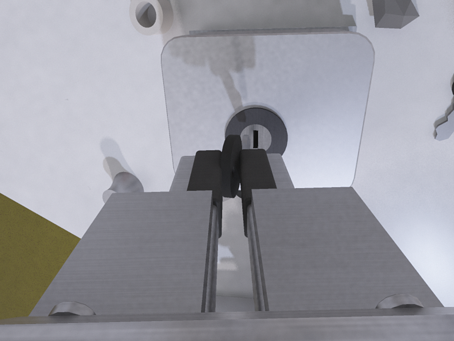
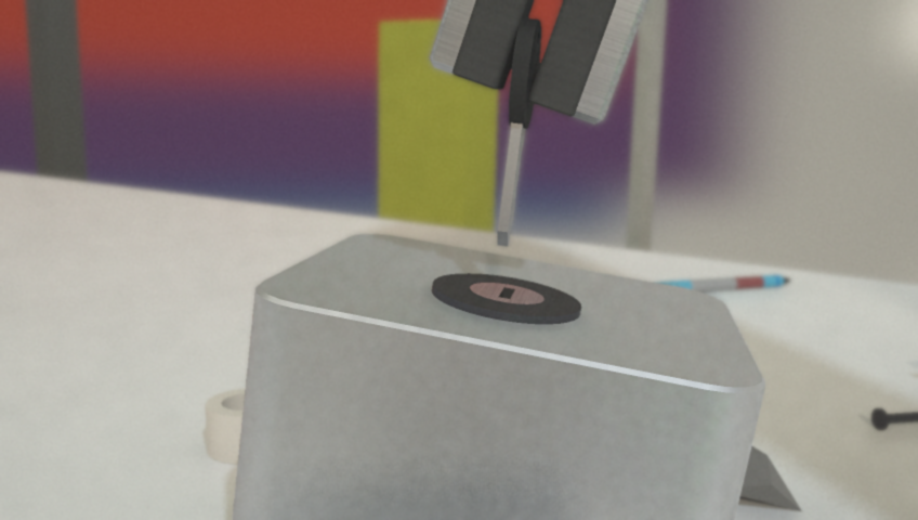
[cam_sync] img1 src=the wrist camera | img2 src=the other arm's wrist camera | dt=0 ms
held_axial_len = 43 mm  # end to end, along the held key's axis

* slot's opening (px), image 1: [255, 139]
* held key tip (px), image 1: [248, 141]
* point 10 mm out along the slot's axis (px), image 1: [253, 147]
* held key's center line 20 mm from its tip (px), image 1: [239, 154]
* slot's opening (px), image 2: [507, 293]
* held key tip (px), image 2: [502, 245]
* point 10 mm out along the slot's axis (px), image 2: [515, 243]
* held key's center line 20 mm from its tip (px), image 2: [516, 143]
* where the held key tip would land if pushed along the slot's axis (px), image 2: [496, 288]
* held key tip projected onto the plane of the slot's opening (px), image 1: [250, 135]
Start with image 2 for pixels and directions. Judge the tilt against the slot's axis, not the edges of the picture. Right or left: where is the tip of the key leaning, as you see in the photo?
right
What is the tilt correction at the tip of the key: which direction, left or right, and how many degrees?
Left, 2°
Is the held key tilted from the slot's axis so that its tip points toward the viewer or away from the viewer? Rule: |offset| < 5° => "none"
toward
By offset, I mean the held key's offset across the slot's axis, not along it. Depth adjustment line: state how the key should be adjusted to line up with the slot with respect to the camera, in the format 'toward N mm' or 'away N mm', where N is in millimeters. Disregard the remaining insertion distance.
toward 2.2 mm
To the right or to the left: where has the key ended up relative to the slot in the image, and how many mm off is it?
To the left, 2.3 mm
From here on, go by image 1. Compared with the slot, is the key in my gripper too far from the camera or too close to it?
It's too close to the camera.
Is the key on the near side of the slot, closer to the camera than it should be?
Yes
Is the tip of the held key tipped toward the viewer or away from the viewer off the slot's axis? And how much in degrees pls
away, 6°
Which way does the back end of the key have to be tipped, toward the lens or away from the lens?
Away from the lens
